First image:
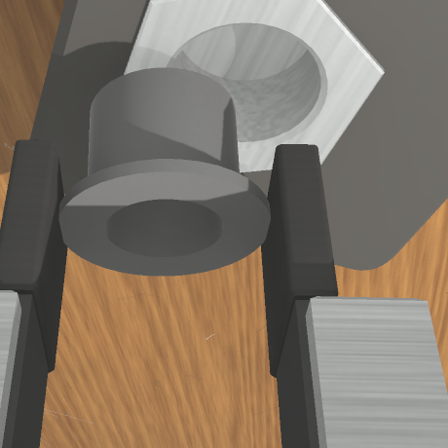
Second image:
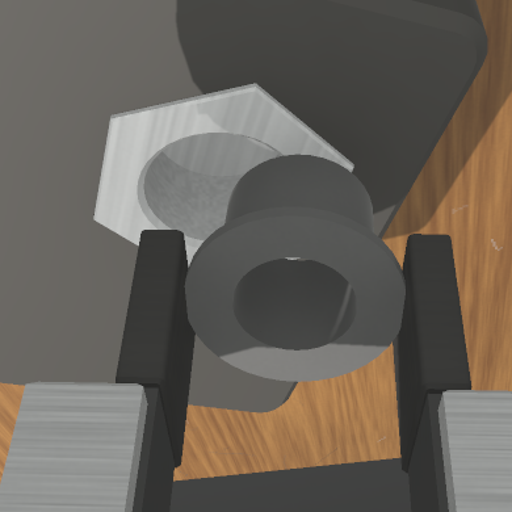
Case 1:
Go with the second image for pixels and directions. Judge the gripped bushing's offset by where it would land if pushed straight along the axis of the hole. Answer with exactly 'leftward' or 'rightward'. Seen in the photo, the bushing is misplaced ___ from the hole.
rightward

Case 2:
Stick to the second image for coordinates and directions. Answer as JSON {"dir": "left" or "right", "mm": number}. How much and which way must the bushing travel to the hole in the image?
{"dir": "left", "mm": 12.6}

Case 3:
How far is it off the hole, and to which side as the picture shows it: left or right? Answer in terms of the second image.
12.6 mm to the right

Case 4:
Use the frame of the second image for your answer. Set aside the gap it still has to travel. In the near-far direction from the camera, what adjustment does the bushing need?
Move it farther from the camera.

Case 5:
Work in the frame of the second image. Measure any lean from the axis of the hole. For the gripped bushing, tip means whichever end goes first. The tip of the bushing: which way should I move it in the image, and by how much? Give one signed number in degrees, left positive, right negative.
5°

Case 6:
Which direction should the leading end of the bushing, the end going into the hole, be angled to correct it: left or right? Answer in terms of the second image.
left

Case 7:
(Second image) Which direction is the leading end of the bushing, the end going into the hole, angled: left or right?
right

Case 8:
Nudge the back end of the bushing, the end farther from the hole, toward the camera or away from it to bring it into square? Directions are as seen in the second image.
Away from it

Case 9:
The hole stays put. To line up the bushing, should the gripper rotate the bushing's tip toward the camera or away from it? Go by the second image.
Rotate the tip 10° toward the camera.
